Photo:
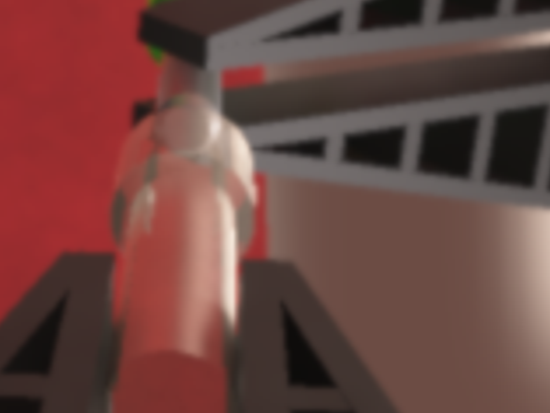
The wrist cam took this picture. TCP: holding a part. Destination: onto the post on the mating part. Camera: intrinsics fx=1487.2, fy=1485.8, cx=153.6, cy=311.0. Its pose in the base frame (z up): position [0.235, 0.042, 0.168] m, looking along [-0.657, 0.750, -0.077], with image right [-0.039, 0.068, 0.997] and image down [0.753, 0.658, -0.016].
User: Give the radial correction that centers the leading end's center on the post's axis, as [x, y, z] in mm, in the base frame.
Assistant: [1.1, 2.6, -0.5]
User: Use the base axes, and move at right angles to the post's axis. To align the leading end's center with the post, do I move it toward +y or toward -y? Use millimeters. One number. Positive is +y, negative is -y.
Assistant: +2.6
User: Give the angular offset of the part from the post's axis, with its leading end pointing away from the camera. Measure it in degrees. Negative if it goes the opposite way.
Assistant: 0
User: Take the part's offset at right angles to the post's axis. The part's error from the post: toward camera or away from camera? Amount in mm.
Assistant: Toward camera, 2.9 mm.
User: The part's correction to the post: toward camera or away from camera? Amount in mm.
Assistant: Away from camera, 2.9 mm.
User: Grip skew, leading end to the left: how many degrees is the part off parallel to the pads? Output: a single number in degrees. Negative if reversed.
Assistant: 0
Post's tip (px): (186, 128)
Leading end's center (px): (185, 169)
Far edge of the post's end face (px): (185, 150)
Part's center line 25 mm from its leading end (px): (180, 250)
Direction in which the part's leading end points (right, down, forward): [0.04, -0.44, 0.90]
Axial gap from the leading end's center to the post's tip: 24.1 mm
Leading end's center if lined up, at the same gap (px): (182, 191)
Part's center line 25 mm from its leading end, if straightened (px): (180, 250)
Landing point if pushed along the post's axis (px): (189, 108)
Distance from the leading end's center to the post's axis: 2.9 mm
